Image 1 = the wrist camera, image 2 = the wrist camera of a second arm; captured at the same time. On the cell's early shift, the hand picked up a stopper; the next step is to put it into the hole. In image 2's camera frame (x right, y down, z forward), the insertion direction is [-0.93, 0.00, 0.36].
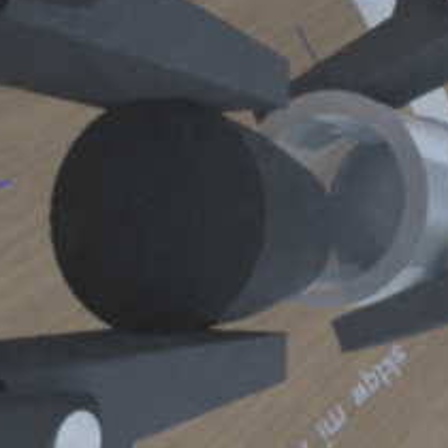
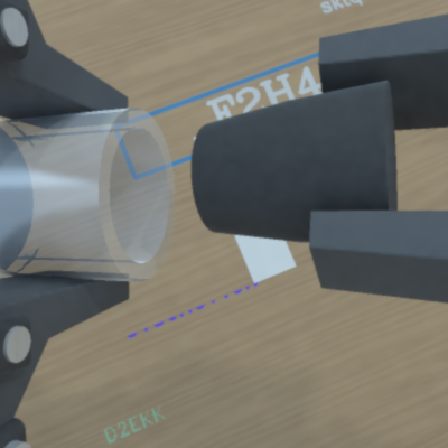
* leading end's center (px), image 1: x=265, y=228
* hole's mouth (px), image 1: x=325, y=199
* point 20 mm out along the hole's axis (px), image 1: x=254, y=188
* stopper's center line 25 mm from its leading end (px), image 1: x=171, y=218
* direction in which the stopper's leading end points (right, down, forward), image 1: [0.31, 0.01, 0.95]
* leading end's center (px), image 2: x=214, y=178
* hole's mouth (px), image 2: x=143, y=195
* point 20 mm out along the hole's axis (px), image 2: x=255, y=193
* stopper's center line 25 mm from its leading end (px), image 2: x=365, y=166
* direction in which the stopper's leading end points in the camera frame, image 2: [-0.89, 0.03, 0.45]
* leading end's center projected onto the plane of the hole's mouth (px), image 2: x=153, y=180
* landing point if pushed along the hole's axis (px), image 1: x=305, y=231
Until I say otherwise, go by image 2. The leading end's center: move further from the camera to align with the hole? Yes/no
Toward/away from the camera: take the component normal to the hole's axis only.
no
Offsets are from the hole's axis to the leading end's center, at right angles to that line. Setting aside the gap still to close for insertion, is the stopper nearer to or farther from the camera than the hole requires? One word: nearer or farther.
farther
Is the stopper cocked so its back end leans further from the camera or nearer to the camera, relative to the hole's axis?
nearer
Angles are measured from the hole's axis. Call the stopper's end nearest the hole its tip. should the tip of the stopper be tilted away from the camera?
no
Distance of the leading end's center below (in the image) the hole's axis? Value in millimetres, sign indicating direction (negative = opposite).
-3
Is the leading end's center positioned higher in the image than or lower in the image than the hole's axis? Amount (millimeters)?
higher, 3 mm
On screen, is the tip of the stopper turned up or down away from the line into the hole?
down
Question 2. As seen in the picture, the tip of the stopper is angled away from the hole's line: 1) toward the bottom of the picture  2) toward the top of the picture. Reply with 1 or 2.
1
